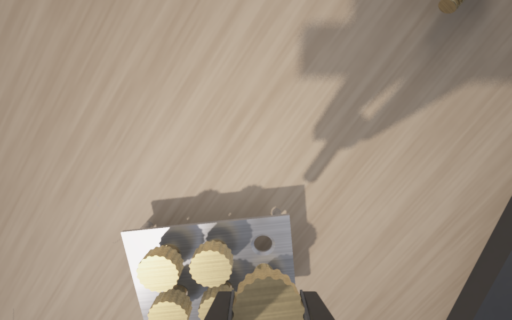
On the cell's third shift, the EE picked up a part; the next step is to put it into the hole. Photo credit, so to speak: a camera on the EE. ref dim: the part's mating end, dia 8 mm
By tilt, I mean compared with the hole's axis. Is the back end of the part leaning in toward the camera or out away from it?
toward

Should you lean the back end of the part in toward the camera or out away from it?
away

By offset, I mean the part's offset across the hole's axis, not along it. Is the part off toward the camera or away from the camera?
toward the camera

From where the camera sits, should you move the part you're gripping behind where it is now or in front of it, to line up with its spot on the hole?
Behind
